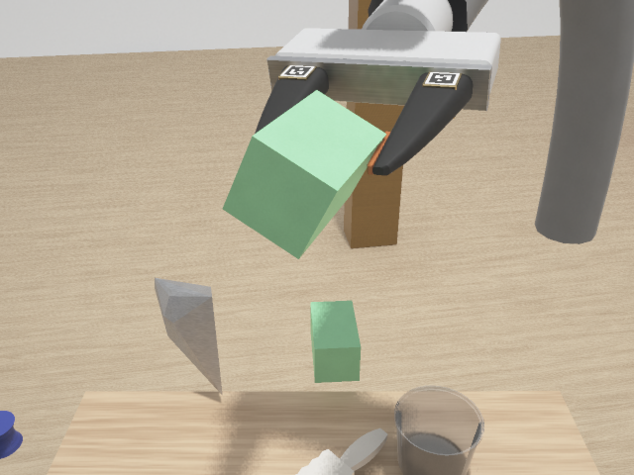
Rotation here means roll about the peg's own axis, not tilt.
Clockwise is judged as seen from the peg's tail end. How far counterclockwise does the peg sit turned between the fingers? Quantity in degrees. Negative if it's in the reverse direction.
28

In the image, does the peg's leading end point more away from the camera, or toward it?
toward

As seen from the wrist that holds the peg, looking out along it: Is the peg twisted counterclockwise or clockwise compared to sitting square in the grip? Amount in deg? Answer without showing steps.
counterclockwise, 28 deg

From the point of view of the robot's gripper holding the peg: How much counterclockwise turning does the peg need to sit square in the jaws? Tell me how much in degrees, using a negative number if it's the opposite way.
-28
